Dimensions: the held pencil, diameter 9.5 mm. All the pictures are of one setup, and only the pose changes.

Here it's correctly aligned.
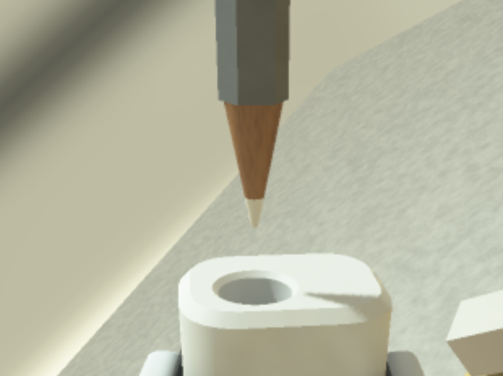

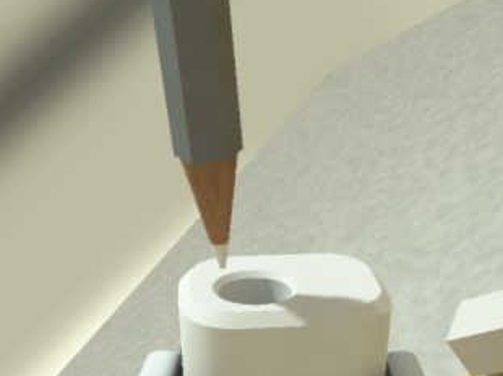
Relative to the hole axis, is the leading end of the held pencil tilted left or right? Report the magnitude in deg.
Right, 4.4 degrees

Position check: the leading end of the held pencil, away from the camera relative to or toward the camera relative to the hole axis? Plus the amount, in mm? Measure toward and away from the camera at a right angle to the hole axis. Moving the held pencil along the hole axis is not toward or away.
0 mm
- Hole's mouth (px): (255, 286)
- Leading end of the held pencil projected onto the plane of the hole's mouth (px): (223, 287)

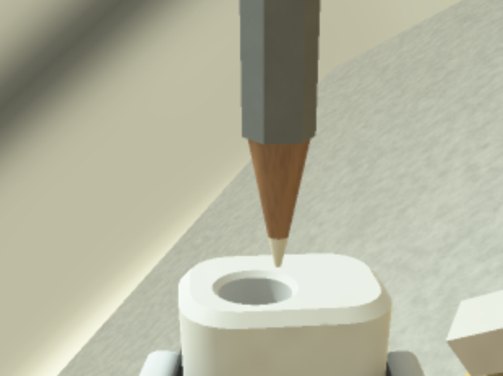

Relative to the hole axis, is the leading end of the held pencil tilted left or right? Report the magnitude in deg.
0.0 degrees

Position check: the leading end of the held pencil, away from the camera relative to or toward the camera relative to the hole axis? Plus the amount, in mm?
Toward, 8 mm
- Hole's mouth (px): (255, 286)
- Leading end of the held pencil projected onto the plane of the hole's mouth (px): (277, 308)

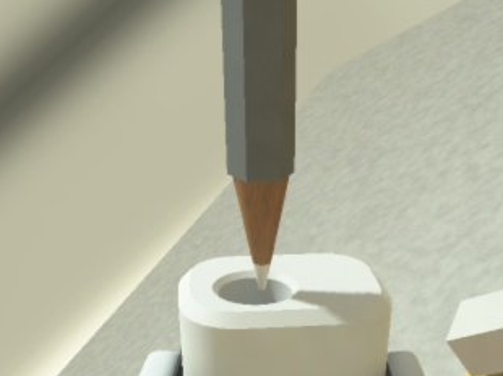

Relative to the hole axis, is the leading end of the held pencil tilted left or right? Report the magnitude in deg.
Right, 0.3 degrees

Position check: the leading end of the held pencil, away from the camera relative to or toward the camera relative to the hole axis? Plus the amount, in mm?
Toward, 1 mm
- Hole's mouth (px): (255, 286)
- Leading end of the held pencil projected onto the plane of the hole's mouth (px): (262, 289)

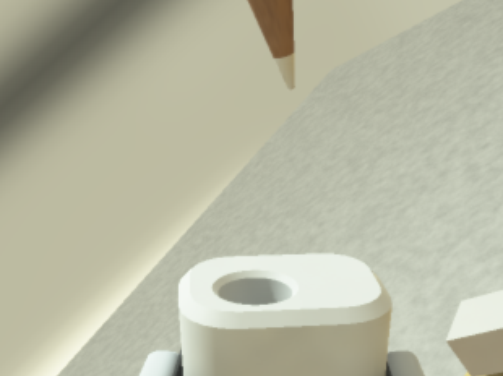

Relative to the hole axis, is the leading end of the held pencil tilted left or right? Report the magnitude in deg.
Right, 14.4 degrees

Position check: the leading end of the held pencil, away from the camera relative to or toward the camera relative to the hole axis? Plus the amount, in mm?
0 mm
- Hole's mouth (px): (255, 286)
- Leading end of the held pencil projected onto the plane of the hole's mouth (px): (288, 287)

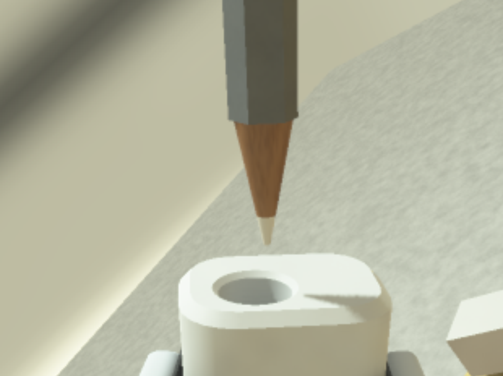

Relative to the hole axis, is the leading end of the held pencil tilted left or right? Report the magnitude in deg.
Right, 1.6 degrees

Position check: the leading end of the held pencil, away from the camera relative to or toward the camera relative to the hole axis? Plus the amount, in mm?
Toward, 1 mm
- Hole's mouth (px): (255, 286)
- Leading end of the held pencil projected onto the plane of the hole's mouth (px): (267, 290)

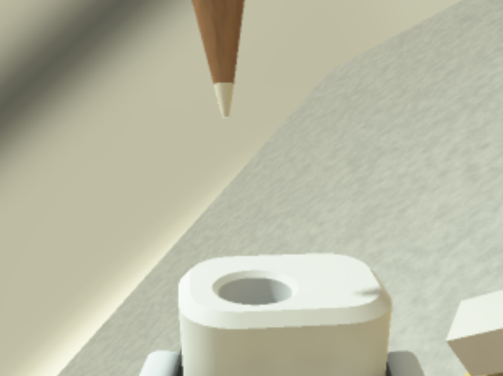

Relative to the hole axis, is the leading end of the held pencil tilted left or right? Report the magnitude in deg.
Right, 2.5 degrees

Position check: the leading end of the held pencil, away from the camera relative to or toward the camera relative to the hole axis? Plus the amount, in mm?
Away, 4 mm
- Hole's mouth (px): (255, 286)
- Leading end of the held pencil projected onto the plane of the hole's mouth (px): (230, 276)

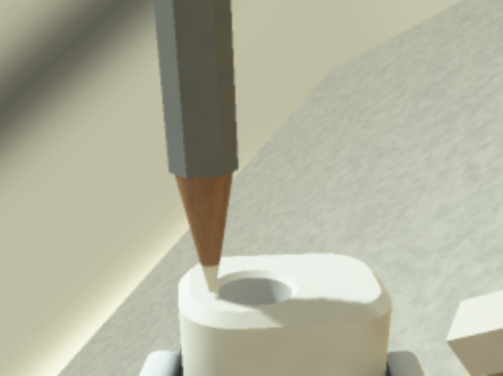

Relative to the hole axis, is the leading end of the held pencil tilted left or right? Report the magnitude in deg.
Right, 1.4 degrees

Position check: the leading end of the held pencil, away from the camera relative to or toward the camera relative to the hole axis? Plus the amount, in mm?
Toward, 4 mm
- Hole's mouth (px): (255, 286)
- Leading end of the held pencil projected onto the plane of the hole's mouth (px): (212, 297)
